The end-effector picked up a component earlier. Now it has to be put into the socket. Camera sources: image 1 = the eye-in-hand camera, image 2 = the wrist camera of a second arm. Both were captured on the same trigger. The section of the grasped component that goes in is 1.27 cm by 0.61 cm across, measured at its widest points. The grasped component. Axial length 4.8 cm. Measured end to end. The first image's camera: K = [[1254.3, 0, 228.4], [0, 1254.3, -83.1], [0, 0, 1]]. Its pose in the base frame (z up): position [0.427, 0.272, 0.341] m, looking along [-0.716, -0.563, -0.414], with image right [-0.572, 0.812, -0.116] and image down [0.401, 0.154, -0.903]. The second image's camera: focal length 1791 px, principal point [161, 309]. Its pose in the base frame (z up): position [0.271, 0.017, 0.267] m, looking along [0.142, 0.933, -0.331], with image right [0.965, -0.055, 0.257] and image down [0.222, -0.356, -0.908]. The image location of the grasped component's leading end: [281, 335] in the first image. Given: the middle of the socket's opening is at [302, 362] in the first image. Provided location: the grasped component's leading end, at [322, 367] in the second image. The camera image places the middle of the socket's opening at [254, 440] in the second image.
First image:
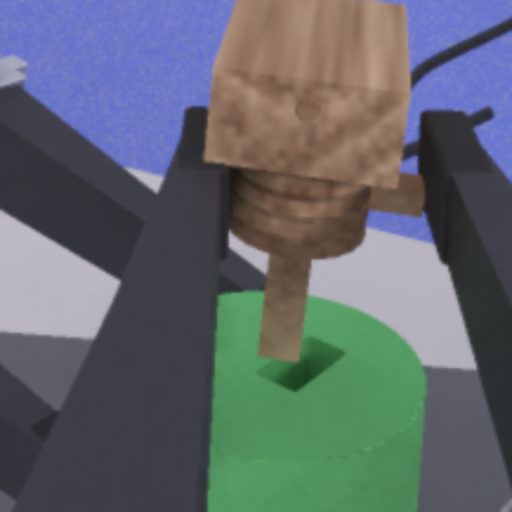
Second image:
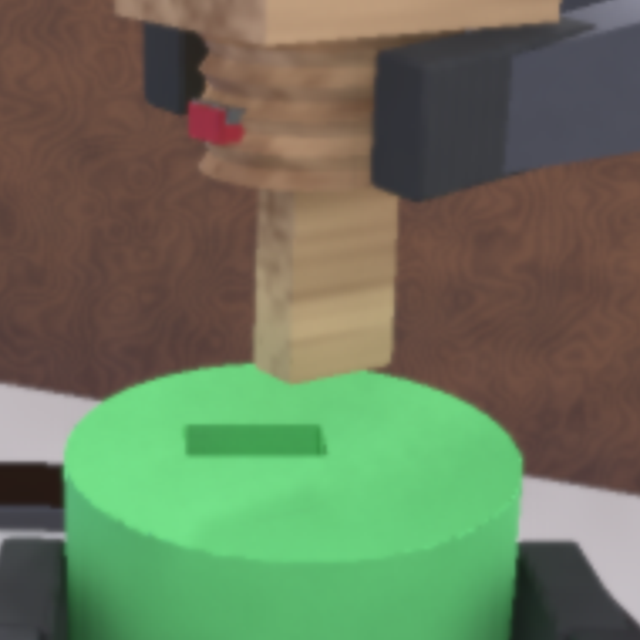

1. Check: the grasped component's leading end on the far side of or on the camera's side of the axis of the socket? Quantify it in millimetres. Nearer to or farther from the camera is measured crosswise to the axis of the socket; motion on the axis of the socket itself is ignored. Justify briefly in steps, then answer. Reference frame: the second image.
The second image: tip at [322, 367], socket at [254, 440]
The first image: tip at [281, 335], socket at [302, 362]
Let g be the gap along the axis, d the offset away from the second image's camera, and s the offset to the right in the second image
s ≈ 6.7 mm
In the second image it looks 7.5 mm out along the axis: 0.91 g + 0.42 d - 0.01 s = 7.5
In the first image it looks -3.3 mm across the axis (right is positive): 0.78 d - 0.62 s = -3.3
Solving: g = 7.8 mm, d = 1.1 mm
Answer: Far side, 1.1 mm

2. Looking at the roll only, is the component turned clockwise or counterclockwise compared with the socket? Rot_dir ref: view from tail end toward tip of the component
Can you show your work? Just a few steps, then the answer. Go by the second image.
Across its tip, its midline runs from [274, 377] to [369, 358]
Matched to the socket, that would run from [263, 367] to [382, 367]
So it's rolled about 32° counterclockwise
Answer: Counterclockwise

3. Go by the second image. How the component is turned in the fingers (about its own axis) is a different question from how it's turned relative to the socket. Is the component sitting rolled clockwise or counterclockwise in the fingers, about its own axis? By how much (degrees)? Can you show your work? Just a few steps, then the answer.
Across its tip, its midline runs from [274, 377] to [369, 358]
Square in the fingers, that would run from [278, 378] to [365, 356]
So it's rolled about 6° clockwise
Answer: Clockwise, 6°

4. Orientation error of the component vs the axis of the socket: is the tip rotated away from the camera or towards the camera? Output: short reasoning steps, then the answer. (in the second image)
If it were straight, the component would be seen about 67° from end-on
It's seen about 72° from end-on
Its tail end leans 72 - 67 = 5° away from the camera, so its tip points towards the camera
Answer: Towards
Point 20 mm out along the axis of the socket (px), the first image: [308, 244]
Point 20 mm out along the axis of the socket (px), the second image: [259, 255]
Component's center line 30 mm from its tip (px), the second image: [332, 70]
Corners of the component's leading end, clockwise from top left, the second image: [257, 369], [352, 350], [387, 365], [291, 385]
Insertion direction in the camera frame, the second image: [0.00, 0.93, 0.36]
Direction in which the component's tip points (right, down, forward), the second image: [-0.01, 0.96, 0.28]
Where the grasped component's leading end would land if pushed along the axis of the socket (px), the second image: [320, 438]
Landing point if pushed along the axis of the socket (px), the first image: [279, 382]

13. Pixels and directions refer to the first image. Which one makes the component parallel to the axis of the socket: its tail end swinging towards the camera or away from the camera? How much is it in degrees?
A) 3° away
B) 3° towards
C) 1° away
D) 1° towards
A

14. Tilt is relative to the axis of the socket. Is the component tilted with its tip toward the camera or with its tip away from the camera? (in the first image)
It's tilted 3° with its tip away from the camera.
